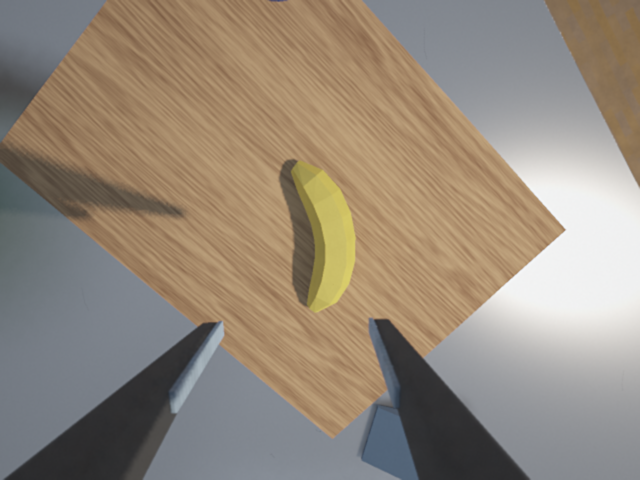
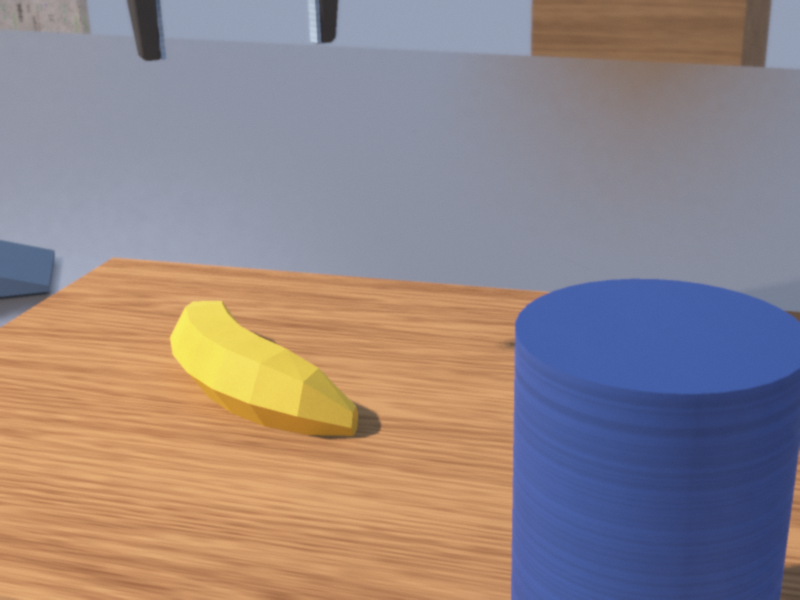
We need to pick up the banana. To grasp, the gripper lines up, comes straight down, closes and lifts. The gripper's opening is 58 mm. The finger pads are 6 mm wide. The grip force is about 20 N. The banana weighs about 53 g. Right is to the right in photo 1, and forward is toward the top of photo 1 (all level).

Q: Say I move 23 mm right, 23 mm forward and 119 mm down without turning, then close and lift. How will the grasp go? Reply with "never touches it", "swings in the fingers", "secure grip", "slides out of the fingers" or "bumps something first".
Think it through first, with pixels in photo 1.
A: Open fingertips: (298, 226) and (374, 224)
Their height above the table: 9 mm
Way in: clear.
The fingers overlap it by 18 mm from their tips.
Width at the pads: 31 mm
Once gripped, the pads press on it head-on.
Weight: about 53 g
Center of mass: (327, 239), 11 mm horizontally from the middle of where it's gripped
The pads can hold that.
Answer: secure grip
